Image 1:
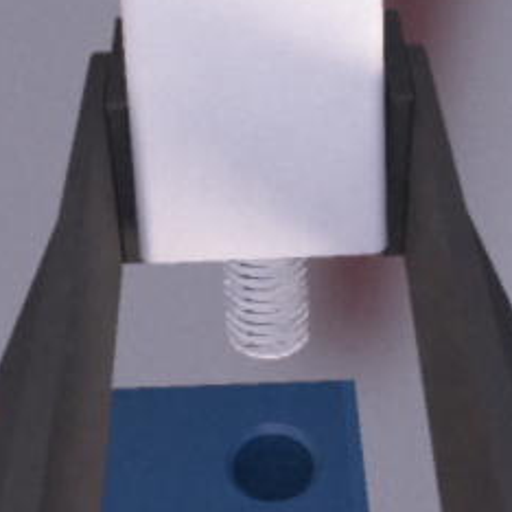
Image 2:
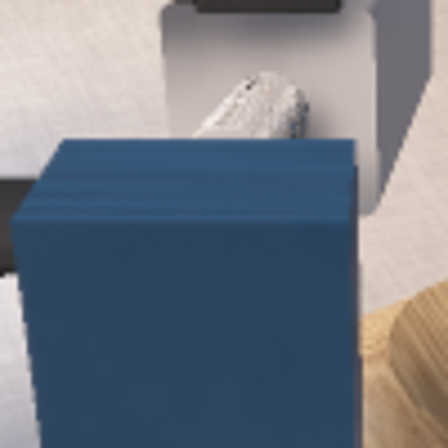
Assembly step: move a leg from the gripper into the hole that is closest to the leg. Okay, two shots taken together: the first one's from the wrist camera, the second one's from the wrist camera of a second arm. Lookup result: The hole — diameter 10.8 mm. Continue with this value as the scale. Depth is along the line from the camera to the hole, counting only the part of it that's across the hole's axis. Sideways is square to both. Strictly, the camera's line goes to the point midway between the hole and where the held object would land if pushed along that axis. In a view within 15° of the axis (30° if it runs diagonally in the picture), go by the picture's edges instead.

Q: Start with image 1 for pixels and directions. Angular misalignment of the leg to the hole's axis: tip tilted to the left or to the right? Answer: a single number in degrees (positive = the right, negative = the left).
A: 1
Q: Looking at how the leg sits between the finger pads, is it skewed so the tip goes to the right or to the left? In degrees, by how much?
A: Right, 1°
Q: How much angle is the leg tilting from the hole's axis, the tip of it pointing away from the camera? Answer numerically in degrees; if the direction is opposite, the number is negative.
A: -9
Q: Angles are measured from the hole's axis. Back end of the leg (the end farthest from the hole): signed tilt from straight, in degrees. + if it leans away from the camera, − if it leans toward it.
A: 9°
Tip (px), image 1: [268, 334]
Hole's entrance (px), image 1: [273, 461]
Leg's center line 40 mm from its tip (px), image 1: [254, 27]
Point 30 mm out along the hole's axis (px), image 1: [269, 299]
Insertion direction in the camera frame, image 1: [0.02, 0.79, 0.62]
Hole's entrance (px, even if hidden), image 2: [196, 254]
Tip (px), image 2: [226, 166]
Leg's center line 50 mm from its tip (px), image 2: [323, 47]
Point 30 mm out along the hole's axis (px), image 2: [231, 146]
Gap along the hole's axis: 24 mm
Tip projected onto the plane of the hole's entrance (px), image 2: [198, 255]
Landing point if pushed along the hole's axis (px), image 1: [271, 460]
